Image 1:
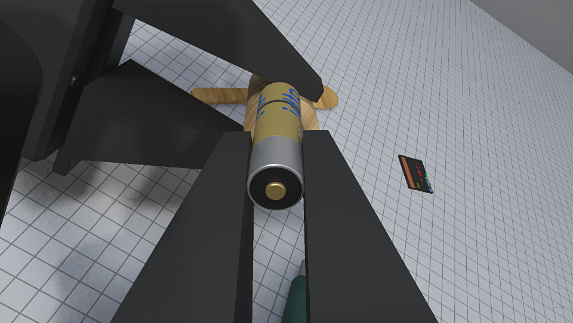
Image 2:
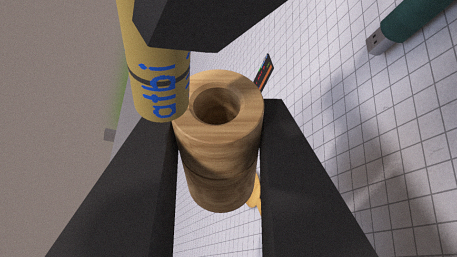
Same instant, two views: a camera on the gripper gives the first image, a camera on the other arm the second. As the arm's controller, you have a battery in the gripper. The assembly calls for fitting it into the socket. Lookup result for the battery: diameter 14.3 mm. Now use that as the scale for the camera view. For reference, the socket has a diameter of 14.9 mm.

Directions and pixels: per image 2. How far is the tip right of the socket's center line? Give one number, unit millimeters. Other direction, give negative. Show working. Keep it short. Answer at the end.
Tip at (161, 101), socket at (216, 102)
Gap along the axis ≈ 11.6 mm
Pushed straight in, it lands at (168, 126)
Its miss has a component of 51.2 px left
Scale that way ≈ 3.34 px/mm
Offset = 51.2 / 3.34 = 15.3 mm
So: -15.3
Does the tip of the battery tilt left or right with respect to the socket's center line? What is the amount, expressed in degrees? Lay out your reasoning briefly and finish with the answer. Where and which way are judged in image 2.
Tip at (161, 101)
10 mm back along its center line: (160, 75)
If it were straight, that would be at (154, 75)
The difference has a component of 5.1 px right
At about 4.2 px/mm, that's 5.1 / 4.2 = 1.2 mm
Its back end leans asin(1.2 / 10) = 7° that way, so its tip points left
So: left, 7 degrees
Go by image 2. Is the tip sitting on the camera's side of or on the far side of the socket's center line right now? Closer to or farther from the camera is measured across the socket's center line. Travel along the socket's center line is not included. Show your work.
Image 2: tip at (161, 101), socket at (216, 102)
Image 1: tip at (279, 101), socket at (281, 132)
Let g be the gap along the axis, d the offset away from image 2's camera, and s the offset to the right in image 2
s ≈ -15.3 mm
In image 2 it looks 1.1 mm out along the axis: 0.63 g + 0.77 d + 0.09 s = 1.1
In image 1 it looks 0.2 mm across the axis (right is positive): 0.93 d - 0.38 s = 0.2
Solving: g = 11.3 mm, d = -6.0 mm
So: camera's side
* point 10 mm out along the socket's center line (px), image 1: (282, 143)
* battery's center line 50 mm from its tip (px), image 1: (275, 189)
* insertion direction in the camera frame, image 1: [-0.05, -0.45, 0.89]
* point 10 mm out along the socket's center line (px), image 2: (215, 80)
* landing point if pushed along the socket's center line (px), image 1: (278, 90)
